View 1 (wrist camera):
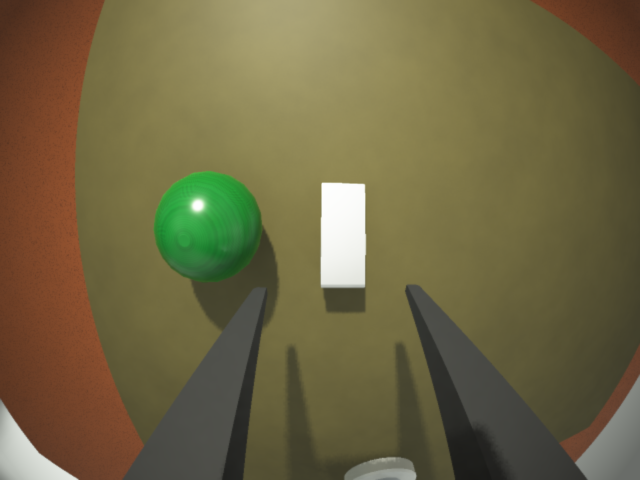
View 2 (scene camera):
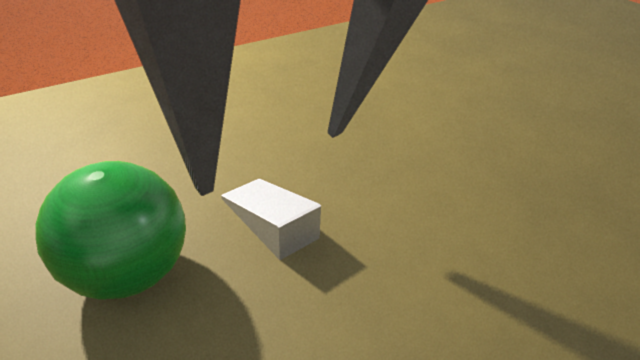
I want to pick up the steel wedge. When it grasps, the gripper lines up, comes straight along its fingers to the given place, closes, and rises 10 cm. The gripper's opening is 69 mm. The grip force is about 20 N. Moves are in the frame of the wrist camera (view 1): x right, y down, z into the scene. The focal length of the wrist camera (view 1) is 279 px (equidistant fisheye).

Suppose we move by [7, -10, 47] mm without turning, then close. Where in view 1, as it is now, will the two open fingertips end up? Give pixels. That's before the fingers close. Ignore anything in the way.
[290, 262] and [394, 261]

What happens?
It's held firmly, and lifts cleanly.
